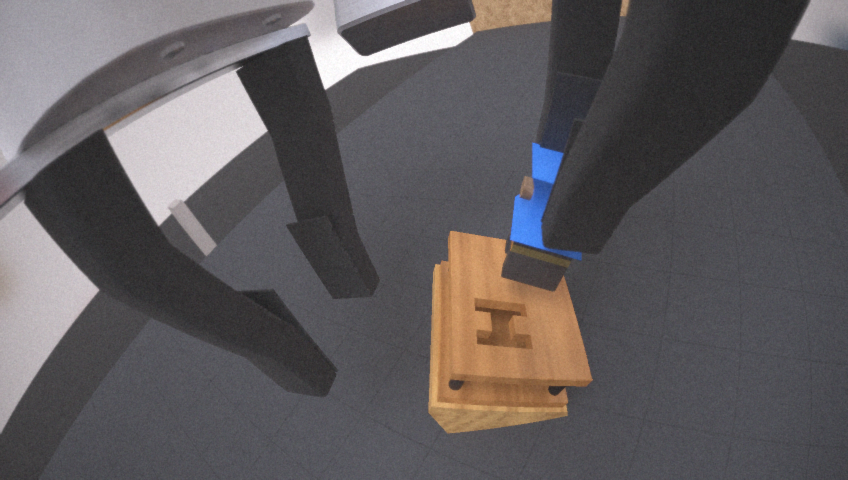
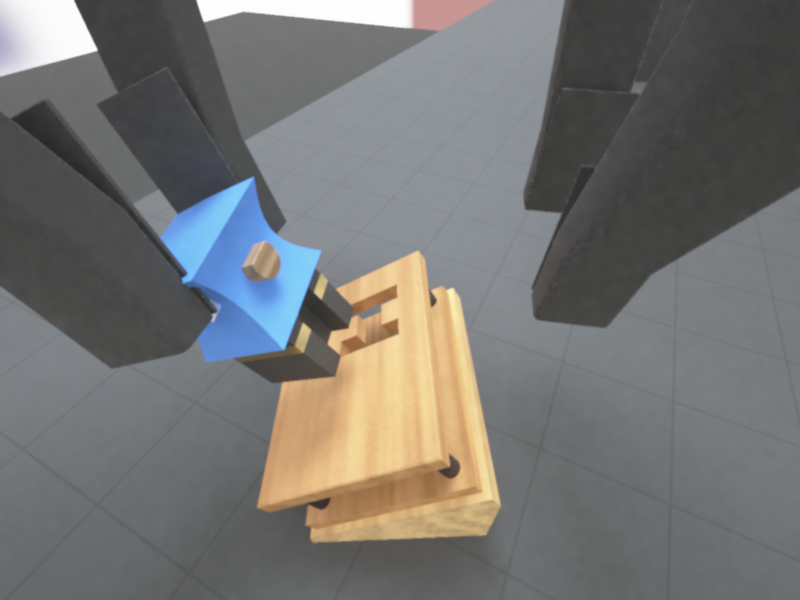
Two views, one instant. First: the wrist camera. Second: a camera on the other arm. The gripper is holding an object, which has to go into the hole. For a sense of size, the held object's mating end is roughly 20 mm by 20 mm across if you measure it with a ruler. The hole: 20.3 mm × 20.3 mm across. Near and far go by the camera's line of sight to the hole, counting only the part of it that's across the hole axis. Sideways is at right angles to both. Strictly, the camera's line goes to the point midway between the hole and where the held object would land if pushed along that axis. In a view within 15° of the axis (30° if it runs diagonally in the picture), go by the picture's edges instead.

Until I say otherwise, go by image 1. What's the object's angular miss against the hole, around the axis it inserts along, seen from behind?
13 degrees clockwise
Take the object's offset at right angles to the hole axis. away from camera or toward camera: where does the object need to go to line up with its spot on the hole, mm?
toward camera, 17.7 mm
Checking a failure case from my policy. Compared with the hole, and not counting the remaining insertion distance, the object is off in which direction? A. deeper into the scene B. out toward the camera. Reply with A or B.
A
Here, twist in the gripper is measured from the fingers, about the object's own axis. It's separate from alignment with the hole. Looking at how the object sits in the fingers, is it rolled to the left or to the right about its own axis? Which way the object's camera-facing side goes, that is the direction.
left
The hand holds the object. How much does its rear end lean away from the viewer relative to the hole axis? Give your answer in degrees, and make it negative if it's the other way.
1
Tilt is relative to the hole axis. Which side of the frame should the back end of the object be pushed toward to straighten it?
Right
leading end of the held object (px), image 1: [528, 267]
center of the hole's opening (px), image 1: [502, 323]
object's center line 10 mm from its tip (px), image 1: [537, 246]
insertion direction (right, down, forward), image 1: [-0.17, 0.74, 0.65]
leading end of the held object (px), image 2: [315, 346]
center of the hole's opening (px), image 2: [369, 319]
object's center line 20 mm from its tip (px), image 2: [261, 302]
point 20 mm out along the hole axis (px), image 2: [328, 278]
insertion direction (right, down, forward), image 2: [0.50, 0.59, 0.63]
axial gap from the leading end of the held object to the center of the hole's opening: 13.7 mm
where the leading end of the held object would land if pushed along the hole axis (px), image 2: [346, 371]
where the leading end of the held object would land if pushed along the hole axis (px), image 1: [516, 291]
